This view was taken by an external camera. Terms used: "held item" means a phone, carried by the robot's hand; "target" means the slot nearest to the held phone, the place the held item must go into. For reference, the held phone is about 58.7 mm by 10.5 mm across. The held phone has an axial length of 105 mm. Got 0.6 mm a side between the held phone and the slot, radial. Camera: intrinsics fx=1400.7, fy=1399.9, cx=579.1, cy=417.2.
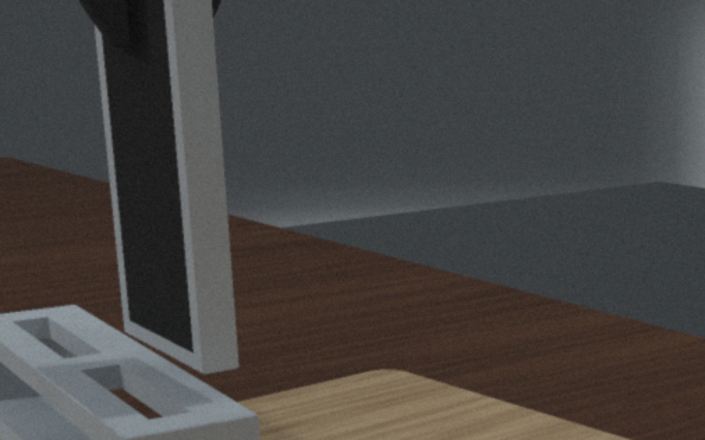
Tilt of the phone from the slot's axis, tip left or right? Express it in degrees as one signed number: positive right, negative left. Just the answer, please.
0
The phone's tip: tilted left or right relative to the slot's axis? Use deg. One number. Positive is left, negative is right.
0
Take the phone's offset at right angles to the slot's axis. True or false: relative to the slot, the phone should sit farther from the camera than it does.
False
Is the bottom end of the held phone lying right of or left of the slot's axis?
Right
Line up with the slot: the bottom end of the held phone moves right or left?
Left
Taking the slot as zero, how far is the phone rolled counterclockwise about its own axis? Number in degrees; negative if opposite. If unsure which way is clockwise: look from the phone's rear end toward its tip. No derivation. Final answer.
2
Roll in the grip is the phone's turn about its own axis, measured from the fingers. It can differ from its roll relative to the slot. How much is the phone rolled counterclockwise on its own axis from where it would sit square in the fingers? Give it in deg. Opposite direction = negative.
14
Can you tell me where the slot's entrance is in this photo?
(133, 390)
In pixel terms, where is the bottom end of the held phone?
(179, 350)
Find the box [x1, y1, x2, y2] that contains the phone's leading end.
[127, 329, 235, 374]
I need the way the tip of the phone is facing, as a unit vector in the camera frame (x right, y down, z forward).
[0.00, 0.95, 0.30]
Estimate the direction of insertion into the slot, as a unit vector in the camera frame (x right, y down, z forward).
[0.00, 0.95, 0.30]
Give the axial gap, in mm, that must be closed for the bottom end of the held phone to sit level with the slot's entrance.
8.3 mm
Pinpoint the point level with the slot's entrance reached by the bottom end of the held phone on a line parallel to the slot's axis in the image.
(181, 378)
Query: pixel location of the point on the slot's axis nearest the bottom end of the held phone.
(130, 361)
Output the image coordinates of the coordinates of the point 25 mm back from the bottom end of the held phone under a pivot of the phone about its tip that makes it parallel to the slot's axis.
(171, 264)
